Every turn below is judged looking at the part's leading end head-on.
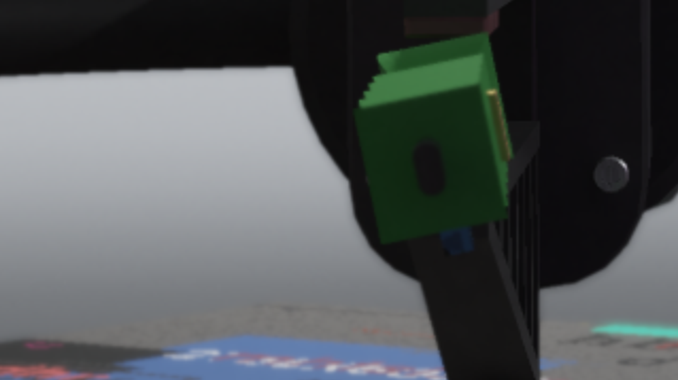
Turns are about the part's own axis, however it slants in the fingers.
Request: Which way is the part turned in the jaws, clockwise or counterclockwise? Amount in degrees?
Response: counterclockwise, 11 degrees
